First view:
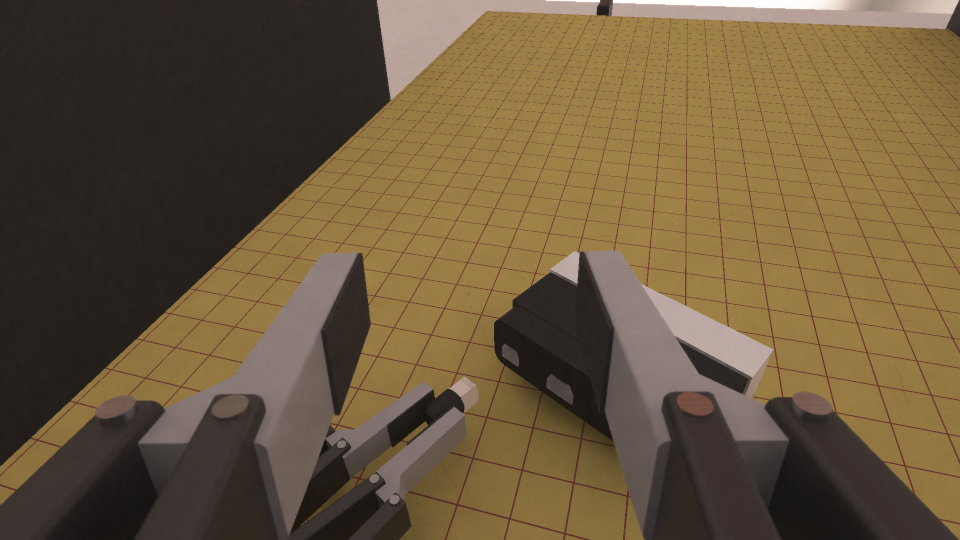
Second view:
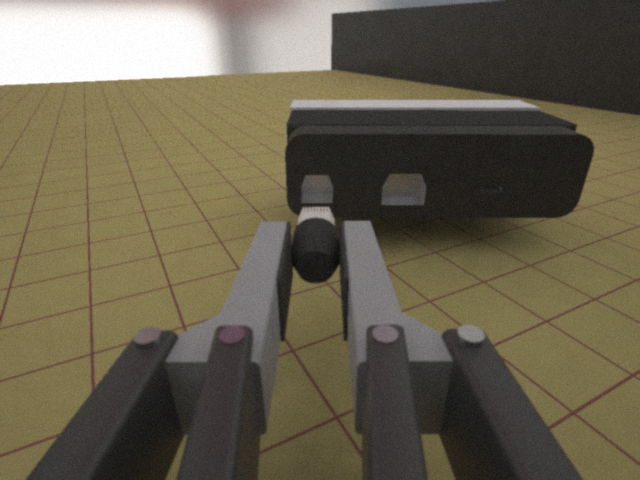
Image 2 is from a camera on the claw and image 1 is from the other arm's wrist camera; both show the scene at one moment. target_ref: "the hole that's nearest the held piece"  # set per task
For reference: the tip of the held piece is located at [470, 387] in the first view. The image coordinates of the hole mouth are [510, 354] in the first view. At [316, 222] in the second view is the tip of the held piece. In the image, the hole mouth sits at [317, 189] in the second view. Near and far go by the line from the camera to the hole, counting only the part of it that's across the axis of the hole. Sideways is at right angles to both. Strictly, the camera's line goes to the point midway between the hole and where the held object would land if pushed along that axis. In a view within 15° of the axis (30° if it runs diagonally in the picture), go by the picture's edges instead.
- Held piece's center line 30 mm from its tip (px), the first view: [431, 420]
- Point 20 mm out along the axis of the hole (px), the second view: [316, 207]
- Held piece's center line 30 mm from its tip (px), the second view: [315, 265]
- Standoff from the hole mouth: 33.7 mm
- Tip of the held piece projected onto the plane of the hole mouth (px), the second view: [317, 189]
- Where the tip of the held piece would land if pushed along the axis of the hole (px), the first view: [510, 354]

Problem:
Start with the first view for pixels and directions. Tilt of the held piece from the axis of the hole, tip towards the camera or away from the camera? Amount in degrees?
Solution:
0 degrees

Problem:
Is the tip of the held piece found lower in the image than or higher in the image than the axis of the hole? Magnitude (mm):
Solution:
Lower, 0.2 mm

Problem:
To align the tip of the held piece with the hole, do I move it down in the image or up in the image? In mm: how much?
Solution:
Up, 0.2 mm
